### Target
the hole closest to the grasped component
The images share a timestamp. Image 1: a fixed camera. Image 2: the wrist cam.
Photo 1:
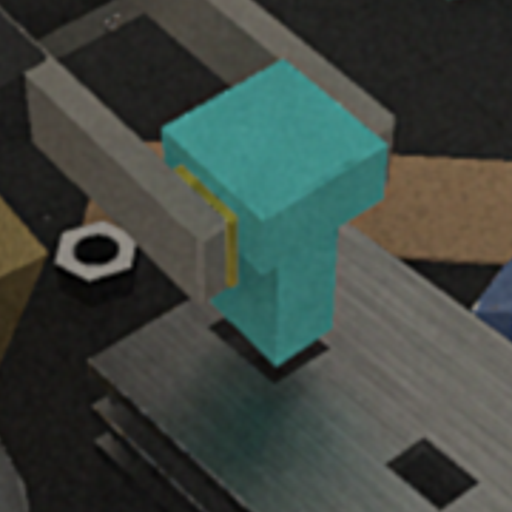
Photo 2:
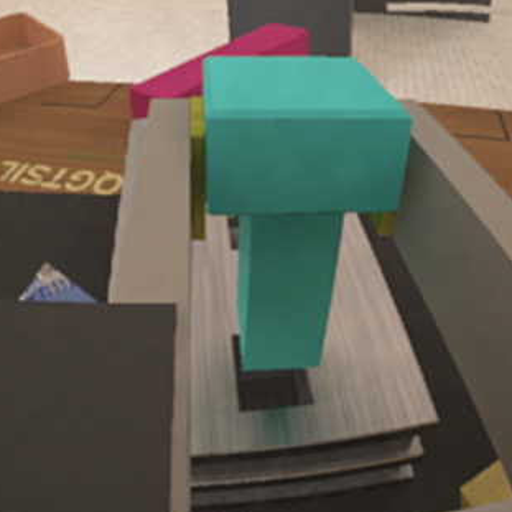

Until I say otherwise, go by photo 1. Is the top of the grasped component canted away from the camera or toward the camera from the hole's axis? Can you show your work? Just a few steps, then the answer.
Tip at [271, 315]
50 mm back along its center line: [273, 160]
If it were straight, that would be at [271, 139]
The difference has a component of 19.5 px toward the camera
At about 3.17 px/mm, that's 19.5 / 3.17 = 6.2 mm
Its top leans asin(6.2 / 50) = 7° that way, so its tip points away from the camera
So: Toward

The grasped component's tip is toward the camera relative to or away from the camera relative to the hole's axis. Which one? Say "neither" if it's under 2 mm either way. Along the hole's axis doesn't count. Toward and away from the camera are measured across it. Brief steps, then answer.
Photo 1: tip at [271, 315], hole at [268, 337]
Photo 2: tip at [275, 332], hole at [270, 368]
Let g be the gap along the axis, d the offset away from photo 1's camera, and s the offset to the right in photo 1
s ≈ 0.7 mm
In photo 1 it looks 4.9 mm out along the axis: 0.7 g + 0.72 d = 4.9
In photo 2 it looks 8.1 mm out along the axis: 0.6 g - 0.67 d + 0.43 s = 8.1
Solving: g = 9.9 mm, d = -2.8 mm
So: Toward

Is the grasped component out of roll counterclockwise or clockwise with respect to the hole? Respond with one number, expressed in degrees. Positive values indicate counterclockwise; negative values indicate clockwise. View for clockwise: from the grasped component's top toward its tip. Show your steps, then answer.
Across its tip, its midline runs from [242, 333] to [299, 297]
Matched to the hole, that would run from [243, 334] to [298, 296]
So it's rolled about 1° clockwise
So: -1

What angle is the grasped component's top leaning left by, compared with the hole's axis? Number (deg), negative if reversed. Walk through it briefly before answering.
Tip at [271, 315]
50 mm back along its center line: [273, 160]
If it were straight, that would be at [271, 139]
The difference has a component of 2.5 px right
At about 4.98 px/mm, that's 2.5 / 4.98 = 0.5 mm
Its top leans asin(0.5 / 50) = 1° that way, so its tip points left
So: -1
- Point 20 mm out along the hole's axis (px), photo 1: [268, 273]
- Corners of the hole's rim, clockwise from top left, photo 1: [206, 327], [262, 293], [330, 348], [274, 384]
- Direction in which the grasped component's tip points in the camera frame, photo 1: [0.02, 0.70, 0.71]
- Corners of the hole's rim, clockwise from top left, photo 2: [230, 334], [298, 327], [314, 404], [238, 412]
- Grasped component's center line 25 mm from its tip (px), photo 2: [284, 239]
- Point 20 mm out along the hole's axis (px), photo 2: [271, 310]
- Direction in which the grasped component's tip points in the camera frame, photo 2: [0.01, 0.91, 0.42]
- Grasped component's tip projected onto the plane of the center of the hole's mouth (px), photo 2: [274, 359]
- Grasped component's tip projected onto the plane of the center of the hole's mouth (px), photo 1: [271, 346]

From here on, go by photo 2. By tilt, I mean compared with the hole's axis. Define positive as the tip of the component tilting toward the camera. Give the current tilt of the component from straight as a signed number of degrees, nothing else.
6

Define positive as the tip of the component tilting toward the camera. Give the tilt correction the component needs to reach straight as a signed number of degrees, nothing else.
-6
